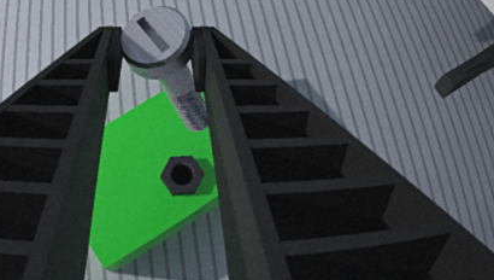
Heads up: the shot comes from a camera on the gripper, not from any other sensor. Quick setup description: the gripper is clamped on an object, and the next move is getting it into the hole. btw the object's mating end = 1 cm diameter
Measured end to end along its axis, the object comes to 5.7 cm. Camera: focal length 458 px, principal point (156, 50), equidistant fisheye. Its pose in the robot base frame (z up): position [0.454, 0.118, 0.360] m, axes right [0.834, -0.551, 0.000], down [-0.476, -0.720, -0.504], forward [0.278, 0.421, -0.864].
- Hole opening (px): (182, 174)
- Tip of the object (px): (197, 119)
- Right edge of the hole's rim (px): (193, 173)
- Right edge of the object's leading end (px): (210, 117)
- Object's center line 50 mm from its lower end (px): (160, 48)
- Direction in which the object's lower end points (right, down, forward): [0.28, 0.51, 0.82]
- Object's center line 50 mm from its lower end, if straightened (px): (212, 48)
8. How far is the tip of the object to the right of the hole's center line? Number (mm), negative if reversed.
1
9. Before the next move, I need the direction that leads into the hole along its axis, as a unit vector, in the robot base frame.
[0.00, 0.00, -1.00]
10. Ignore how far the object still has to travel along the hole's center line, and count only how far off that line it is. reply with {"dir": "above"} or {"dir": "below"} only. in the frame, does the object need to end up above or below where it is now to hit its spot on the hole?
{"dir": "above"}
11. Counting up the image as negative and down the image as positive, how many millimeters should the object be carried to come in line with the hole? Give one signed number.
-3 mm
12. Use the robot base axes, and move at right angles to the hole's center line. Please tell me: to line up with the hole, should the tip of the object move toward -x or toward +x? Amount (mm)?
+x, 1 mm
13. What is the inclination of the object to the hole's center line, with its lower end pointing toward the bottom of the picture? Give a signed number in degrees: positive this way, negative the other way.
1.5
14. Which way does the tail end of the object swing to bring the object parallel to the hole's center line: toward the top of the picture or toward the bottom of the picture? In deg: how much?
Down, 1.5°
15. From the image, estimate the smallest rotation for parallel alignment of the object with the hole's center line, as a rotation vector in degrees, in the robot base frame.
[10, 13, 0]
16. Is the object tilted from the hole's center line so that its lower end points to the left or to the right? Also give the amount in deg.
Right, 16.1°
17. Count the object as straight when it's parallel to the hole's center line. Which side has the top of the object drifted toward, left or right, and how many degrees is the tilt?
Left, 16.1°
